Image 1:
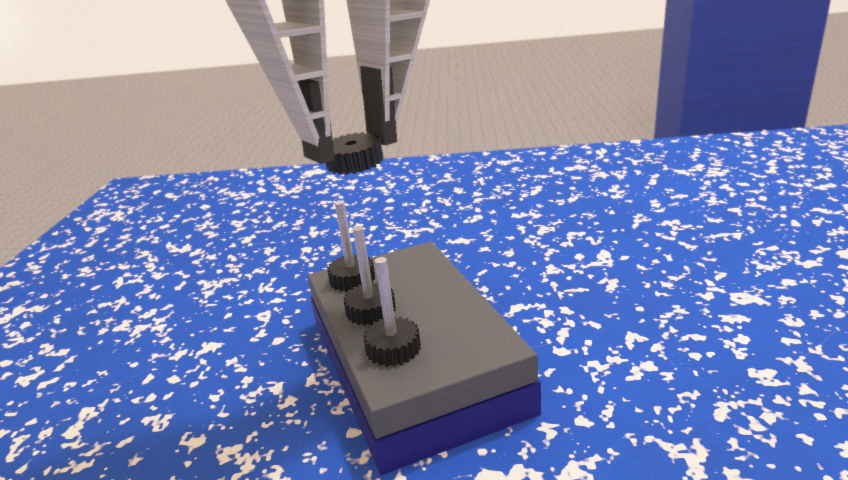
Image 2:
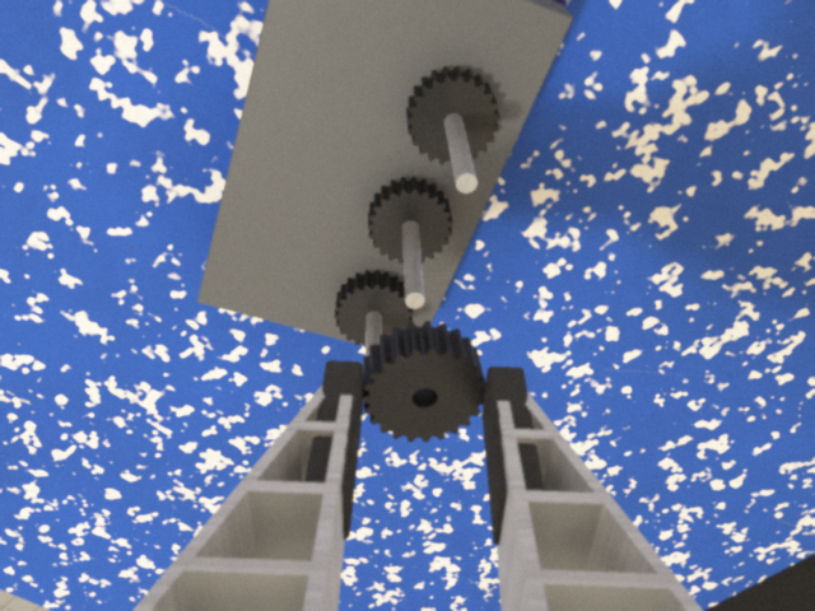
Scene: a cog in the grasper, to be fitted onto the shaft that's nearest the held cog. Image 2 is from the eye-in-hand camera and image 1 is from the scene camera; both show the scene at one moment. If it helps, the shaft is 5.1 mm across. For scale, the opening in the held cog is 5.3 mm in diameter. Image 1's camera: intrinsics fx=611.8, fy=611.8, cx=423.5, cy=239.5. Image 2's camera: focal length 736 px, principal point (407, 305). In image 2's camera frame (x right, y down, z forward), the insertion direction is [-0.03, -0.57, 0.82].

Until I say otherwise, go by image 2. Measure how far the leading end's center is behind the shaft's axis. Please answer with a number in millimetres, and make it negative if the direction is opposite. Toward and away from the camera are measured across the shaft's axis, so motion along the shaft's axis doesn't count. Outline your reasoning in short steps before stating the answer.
Image 2: leading end at (420, 368), shaft at (415, 300)
Image 1: leading end at (355, 162), shaft at (357, 228)
Let g be the gap along the axis, d the offset away from image 2's camera, and s the offset to the right in image 2
s ≈ 0.3 mm
In image 2 it looks 14.8 mm out along the axis: 0.57 g + 0.82 d = 14.8
In image 1 it looks 29.0 mm out along the axis: 0.9 g + 0.36 d - 0.25 s = 29.0
Solving: g = 34.7 mm, d = -6.1 mm
=> -6.1
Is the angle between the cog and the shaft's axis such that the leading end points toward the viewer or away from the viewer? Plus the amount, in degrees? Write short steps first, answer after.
If it were straight, the cog would be seen about 40° from end-on
It's seen about 40° from end-on
Its rear end leans 40 - 40 = 0°
=> 0 deg
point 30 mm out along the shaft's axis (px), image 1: (348, 169)
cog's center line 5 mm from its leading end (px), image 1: (352, 152)
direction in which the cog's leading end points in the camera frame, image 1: [0.13, 0.86, 0.49]
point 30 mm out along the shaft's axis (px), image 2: (419, 376)
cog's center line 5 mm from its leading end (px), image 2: (422, 384)
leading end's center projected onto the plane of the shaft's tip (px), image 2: (414, 280)
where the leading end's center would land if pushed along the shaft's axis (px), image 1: (365, 231)
